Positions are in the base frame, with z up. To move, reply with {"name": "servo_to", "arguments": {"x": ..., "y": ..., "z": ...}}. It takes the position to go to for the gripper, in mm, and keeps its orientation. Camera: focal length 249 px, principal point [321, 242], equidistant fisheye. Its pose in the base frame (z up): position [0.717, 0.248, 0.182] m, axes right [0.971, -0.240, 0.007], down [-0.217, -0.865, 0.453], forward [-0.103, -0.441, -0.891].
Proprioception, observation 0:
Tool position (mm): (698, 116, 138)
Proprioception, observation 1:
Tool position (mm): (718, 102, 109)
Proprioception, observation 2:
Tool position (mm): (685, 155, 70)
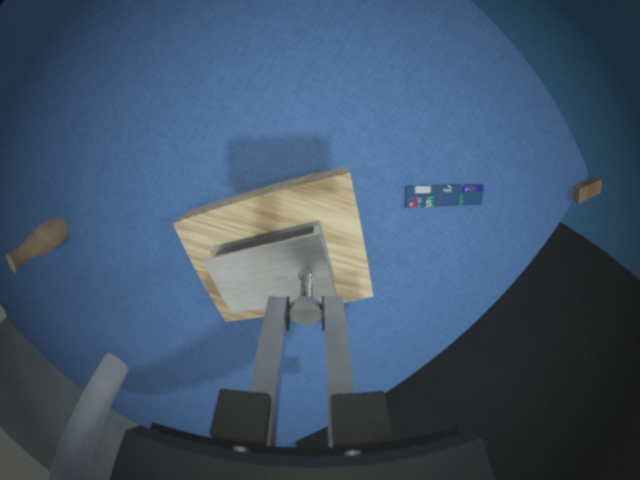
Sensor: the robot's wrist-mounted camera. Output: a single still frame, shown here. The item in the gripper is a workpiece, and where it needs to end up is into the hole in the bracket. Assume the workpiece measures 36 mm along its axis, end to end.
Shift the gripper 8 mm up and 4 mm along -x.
{"name": "servo_to", "arguments": {"x": 681, "y": 155, "z": 78}}
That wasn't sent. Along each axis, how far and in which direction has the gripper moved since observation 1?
(-33, 53, -39)
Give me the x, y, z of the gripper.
(685, 155, 70)
